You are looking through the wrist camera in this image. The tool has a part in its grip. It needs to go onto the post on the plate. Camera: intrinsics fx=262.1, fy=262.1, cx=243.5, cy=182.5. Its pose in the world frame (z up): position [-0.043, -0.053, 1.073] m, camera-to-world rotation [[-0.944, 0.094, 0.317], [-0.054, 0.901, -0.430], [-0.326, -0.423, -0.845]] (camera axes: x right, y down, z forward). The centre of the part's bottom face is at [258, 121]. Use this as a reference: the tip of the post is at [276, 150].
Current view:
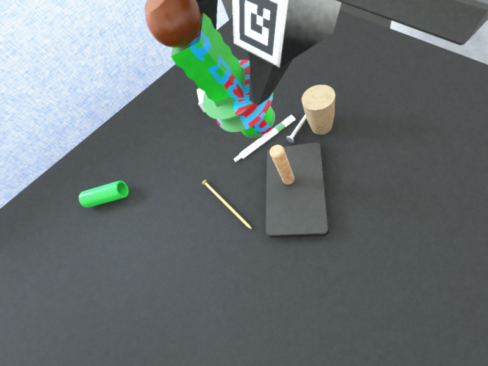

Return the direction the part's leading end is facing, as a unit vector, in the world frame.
[-0.16, -0.07, -0.98]
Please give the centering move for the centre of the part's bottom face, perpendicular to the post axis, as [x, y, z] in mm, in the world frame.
[5.0, -23.7, 0.0]
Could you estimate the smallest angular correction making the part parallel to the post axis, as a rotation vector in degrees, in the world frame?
[4, -9, 0]
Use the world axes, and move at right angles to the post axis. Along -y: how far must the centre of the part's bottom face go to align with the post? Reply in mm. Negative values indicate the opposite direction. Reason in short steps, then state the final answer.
Move right ≈ 3.3 mm, along [-0.94, -0.34, 0.00]
Move farther from the camera ≈ 24.0 mm, along [0.34, -0.94, 0.00]
y: 3.3 × -0.34 + 24.0 × -0.94 = -23.7 mm
Answer: 23.7
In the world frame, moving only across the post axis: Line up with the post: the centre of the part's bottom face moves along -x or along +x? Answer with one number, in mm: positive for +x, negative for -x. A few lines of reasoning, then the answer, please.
Move right ≈ 3.3 mm, along [-0.94, -0.34, 0.00]
Move farther from the camera ≈ 24.0 mm, along [0.34, -0.94, 0.00]
x: 3.3 × -0.94 + 24.0 × 0.34 = 5.1 mm
Answer: 5.1
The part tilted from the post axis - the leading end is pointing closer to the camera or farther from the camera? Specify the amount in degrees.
0°
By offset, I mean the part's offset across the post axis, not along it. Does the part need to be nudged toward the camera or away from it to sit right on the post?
Away from it
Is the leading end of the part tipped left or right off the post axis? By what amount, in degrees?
Right, 10°
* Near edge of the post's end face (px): [278, 154]
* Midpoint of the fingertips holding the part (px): [233, 84]
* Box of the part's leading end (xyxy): [241, 105, 275, 138]
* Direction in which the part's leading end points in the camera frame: [0.48, 0.34, 0.81]
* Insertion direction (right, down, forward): [0.33, 0.42, 0.85]
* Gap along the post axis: 63.4 mm
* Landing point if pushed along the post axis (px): [283, 177]
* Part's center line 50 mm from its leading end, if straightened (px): [216, 29]
